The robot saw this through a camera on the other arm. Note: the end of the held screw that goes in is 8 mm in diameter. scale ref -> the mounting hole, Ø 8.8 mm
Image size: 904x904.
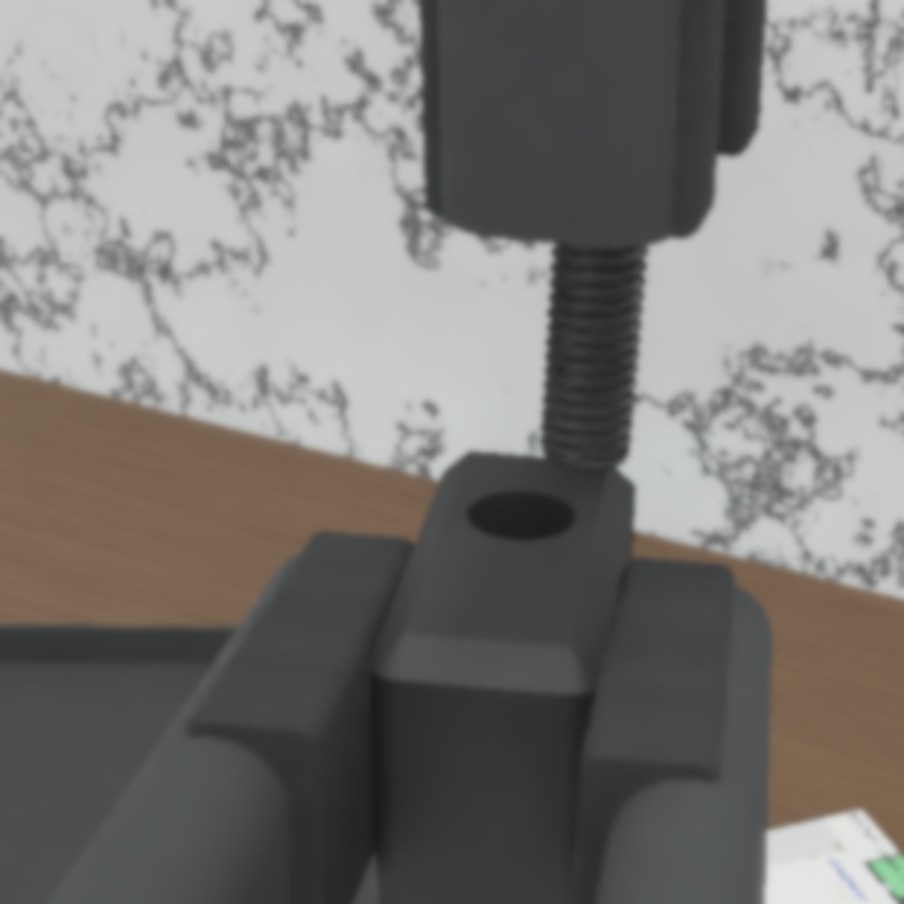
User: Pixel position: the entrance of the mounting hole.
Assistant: [521, 515]
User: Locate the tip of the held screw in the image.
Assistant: [585, 450]
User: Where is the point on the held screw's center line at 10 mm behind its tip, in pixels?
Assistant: [593, 340]
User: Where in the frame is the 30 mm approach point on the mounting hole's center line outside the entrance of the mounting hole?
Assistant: [530, 142]
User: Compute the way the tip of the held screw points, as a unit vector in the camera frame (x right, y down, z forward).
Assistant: [-0.07, 0.83, 0.55]
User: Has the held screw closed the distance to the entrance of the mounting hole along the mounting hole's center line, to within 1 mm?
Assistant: yes
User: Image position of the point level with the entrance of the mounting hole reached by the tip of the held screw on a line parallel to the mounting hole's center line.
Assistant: [584, 456]
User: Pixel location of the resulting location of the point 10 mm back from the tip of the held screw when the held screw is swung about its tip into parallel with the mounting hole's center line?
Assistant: [589, 339]
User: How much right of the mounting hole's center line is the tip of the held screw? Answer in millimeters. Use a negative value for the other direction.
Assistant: 5.1
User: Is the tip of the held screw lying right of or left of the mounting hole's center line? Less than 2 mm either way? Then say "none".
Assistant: right
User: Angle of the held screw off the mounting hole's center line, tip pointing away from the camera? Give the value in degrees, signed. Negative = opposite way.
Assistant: 1
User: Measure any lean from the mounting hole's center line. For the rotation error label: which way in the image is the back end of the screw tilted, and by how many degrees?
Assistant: Right, 2°
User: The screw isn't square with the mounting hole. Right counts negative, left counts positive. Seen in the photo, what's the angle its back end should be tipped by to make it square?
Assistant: 2°
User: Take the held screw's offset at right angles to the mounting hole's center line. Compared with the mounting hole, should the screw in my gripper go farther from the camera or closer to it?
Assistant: It should go closer to the camera.
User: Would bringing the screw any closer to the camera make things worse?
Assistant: No
